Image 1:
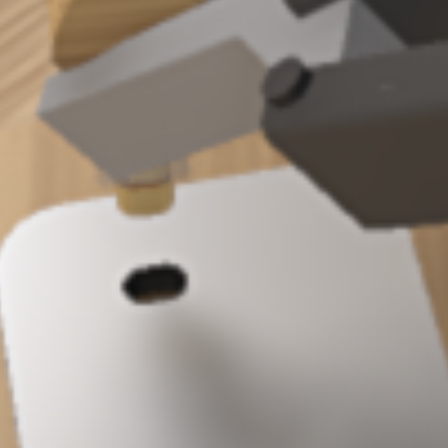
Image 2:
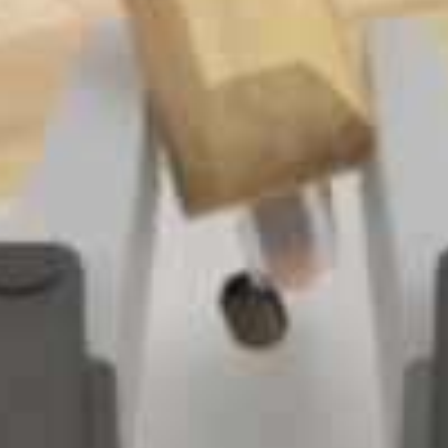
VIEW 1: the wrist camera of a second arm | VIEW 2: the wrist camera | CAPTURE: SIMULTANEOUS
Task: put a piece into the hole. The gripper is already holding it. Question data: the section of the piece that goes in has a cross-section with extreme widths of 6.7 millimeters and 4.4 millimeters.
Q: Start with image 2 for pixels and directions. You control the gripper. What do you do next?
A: Tilt the piece's tail end 4.8° right, pivoting on its lower end. Twist it 4.3° counterclockwise, as seen from its tail end. Move the piece 3.1 mm left and 1.0 mm closer to the camera. Then guide it straight in.

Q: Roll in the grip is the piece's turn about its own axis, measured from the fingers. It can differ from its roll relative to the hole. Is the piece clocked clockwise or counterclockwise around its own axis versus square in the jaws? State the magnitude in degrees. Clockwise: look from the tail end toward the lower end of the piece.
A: Counterclockwise, 16.0°
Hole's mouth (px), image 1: [155, 283]
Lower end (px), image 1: [145, 201]
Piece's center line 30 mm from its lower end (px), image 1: [130, 39]
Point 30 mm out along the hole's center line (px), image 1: [136, 115]
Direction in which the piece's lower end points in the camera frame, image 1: [-0.04, 0.53, 0.85]
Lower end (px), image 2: [289, 257]
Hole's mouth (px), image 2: [253, 310]
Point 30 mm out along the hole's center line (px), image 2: [252, 182]
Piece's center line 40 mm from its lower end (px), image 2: [246, 59]
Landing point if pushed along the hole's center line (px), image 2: [287, 300]
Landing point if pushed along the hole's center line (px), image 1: [152, 261]

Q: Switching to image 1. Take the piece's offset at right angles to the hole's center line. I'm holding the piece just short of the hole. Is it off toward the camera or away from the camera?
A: It's off away from the camera.
